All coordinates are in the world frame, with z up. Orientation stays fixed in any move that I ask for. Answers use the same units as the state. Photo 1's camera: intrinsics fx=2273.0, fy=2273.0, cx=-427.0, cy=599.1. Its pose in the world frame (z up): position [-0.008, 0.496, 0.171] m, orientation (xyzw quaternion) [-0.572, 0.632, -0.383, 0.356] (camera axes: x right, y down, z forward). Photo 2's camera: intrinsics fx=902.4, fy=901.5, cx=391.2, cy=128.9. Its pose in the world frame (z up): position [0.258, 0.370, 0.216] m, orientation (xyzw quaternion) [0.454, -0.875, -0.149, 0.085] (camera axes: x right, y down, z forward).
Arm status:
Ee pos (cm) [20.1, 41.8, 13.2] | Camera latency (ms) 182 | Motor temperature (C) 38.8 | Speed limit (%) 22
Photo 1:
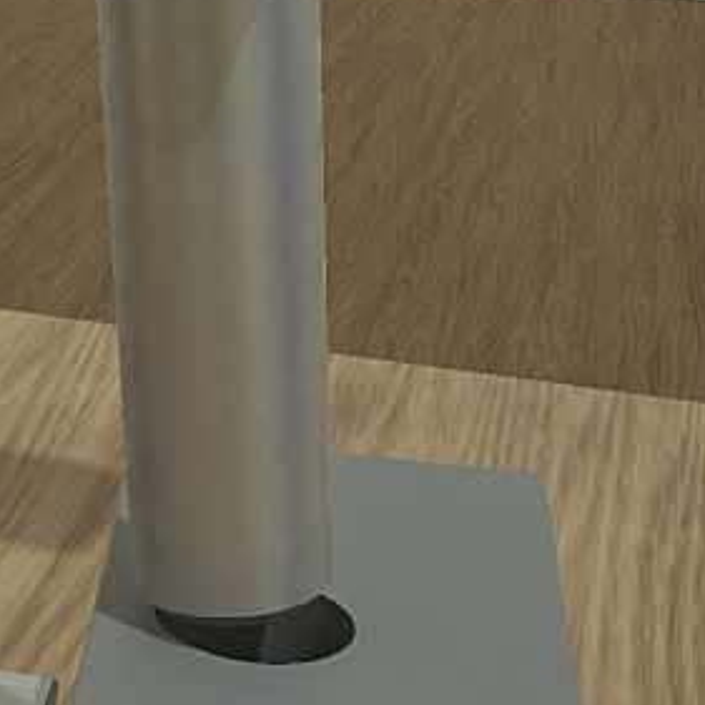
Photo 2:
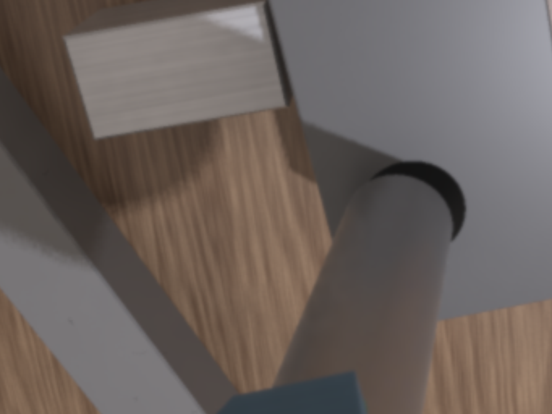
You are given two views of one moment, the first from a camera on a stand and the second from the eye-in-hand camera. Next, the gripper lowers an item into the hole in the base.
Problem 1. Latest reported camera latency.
182 ms
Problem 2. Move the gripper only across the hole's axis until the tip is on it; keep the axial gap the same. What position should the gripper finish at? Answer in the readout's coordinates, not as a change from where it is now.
[20.0, 41.6, 13.2]
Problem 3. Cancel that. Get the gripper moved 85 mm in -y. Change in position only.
[0.0, -8.5, 0.0]
